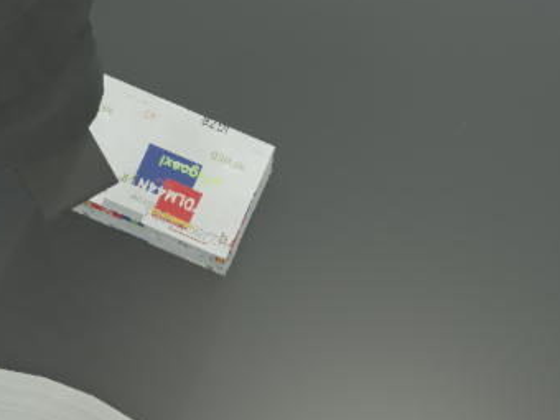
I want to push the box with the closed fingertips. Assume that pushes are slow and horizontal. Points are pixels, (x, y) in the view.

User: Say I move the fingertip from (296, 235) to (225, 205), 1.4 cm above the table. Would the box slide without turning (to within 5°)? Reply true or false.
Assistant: true

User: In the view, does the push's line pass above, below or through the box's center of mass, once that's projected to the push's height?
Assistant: Through it

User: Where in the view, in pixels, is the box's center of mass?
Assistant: (156, 173)
